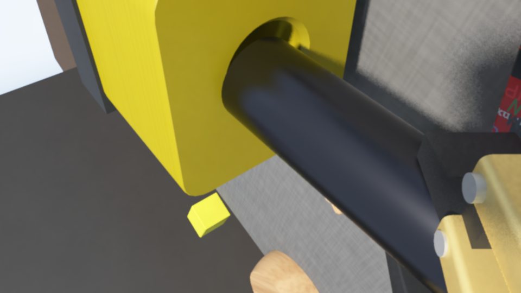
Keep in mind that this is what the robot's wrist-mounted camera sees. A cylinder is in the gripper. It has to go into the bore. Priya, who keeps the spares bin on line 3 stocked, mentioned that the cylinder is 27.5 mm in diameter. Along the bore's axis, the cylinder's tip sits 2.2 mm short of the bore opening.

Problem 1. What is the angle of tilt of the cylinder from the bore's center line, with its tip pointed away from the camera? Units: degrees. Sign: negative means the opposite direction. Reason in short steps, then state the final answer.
If it were straight, the cylinder would be seen about 51° from end-on
It's seen about 52° from end-on
Its rear end leans 52 - 51 = 1° further from the camera, so its tip points nearer to the camera
Answer: -1

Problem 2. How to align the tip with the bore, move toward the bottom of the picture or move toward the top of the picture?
Up

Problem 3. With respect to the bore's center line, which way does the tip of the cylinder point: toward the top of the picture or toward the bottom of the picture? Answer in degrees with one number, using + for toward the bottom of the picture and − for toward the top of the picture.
1

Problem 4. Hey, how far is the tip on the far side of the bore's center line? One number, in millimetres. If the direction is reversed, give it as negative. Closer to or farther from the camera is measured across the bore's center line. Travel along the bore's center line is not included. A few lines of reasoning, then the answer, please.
Tip at (258, 78), bore at (269, 67)
Gap along the axis ≈ 2.2 mm
Pushed straight in, it lands at (253, 74)
Its miss has a component of 7.8 px nearer to the camera
Scale that way ≈ 2.06 px/mm
Offset = 7.8 / 2.06 = 3.8 mm
Answer: -3.8

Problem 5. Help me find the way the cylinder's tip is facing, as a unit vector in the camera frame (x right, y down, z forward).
[-0.63, -0.57, 0.53]
